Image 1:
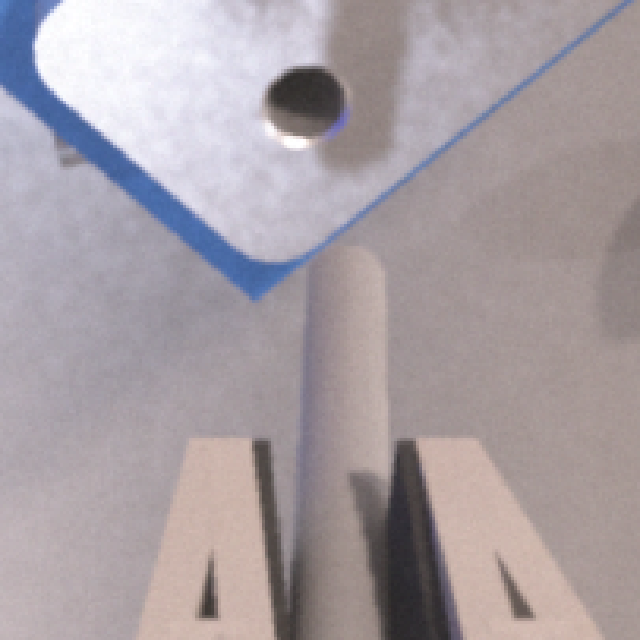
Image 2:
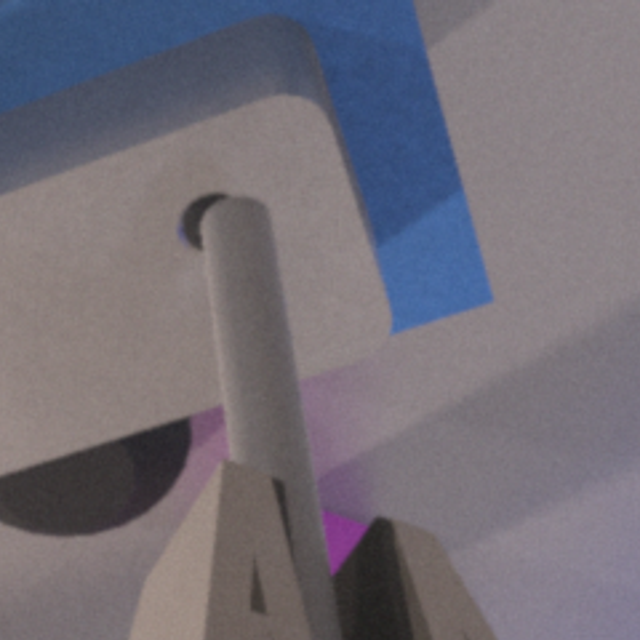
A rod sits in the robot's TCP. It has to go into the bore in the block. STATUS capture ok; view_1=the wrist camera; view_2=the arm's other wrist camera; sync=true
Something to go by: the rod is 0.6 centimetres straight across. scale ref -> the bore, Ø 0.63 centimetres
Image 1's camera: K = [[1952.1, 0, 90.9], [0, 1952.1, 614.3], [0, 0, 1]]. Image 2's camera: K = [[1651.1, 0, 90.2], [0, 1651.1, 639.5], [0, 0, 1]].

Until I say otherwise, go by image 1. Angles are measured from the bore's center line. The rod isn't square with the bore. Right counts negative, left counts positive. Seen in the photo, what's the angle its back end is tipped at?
5°
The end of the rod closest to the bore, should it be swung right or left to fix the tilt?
It should be swung left.
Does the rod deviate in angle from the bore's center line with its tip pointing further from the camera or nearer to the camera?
further
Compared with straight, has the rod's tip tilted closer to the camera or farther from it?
Farther from the camera.
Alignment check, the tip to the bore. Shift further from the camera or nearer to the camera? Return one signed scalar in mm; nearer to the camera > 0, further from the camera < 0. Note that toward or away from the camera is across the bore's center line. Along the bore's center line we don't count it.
8
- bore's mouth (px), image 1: [305, 106]
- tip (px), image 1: [345, 280]
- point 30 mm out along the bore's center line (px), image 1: [340, 338]
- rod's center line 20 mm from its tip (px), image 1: [342, 416]
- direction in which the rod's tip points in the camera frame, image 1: [0.11, -0.60, 0.79]
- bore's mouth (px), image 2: [216, 226]
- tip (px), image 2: [236, 224]
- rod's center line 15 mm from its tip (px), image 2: [255, 351]
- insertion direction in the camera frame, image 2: [0.00, -0.71, 0.71]
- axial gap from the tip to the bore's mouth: 13 mm
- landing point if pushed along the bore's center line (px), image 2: [227, 149]
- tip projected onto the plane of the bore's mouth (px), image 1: [330, 188]
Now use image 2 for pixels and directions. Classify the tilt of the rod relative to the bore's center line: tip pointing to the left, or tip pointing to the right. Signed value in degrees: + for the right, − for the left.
-1
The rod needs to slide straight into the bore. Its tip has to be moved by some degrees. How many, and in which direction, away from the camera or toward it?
10 degrees, away from the camera.
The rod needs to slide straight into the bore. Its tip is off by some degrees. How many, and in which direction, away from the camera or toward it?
10 degrees, toward the camera.
